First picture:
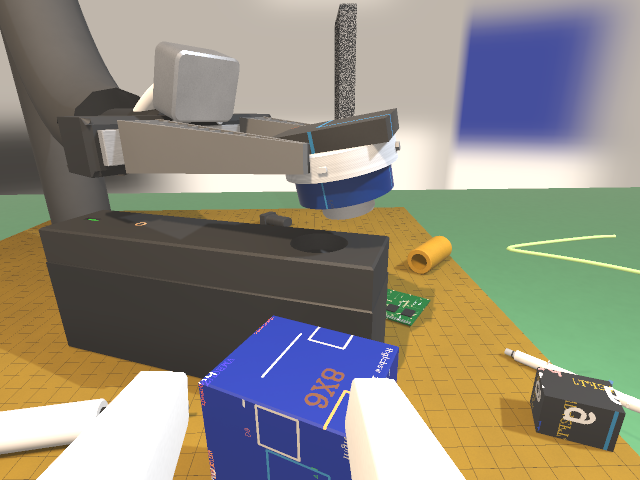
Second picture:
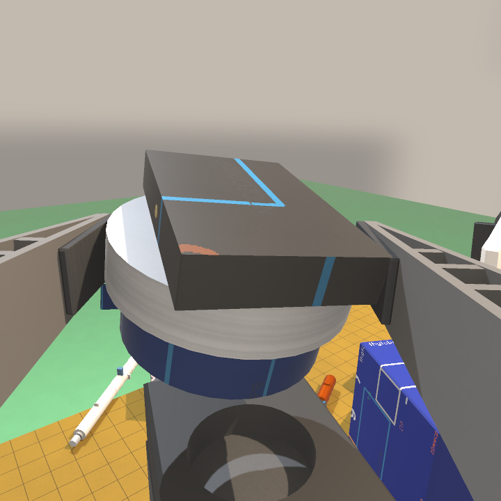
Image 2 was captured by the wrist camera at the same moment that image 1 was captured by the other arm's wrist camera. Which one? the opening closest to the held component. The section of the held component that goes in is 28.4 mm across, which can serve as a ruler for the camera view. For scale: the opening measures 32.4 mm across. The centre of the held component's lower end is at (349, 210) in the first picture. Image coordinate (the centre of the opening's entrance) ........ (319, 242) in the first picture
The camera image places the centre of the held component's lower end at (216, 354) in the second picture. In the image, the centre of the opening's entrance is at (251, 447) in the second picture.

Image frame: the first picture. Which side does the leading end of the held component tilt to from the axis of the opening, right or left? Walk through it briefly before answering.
Leading end at (349, 210)
30 mm back along its center line: (338, 155)
If it were straight, that would be at (350, 153)
The difference has a component of 11.4 px left
At about 1.96 px/mm, that's 11.4 / 1.96 = 5.8 mm
Its back end leans asin(5.8 / 30) = 11° that way, so its leading end points right
=> Right
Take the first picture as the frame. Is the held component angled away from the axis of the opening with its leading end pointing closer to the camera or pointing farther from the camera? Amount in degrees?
Farther, 3°
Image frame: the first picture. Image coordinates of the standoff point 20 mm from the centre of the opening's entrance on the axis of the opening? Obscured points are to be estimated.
(318, 207)
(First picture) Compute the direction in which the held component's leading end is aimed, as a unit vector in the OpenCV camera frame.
[0.20, 0.91, 0.37]
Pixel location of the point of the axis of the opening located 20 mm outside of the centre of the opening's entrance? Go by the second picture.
(253, 379)
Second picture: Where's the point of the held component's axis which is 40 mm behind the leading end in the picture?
(241, 217)
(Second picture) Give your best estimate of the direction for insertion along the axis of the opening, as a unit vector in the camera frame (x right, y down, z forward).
[-0.02, 0.95, 0.32]
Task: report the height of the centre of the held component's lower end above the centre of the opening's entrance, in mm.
18.3 mm
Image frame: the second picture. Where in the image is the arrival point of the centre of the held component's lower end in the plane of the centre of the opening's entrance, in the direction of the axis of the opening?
(216, 410)
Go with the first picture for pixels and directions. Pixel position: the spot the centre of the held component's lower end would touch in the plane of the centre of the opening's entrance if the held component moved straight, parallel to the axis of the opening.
(348, 242)
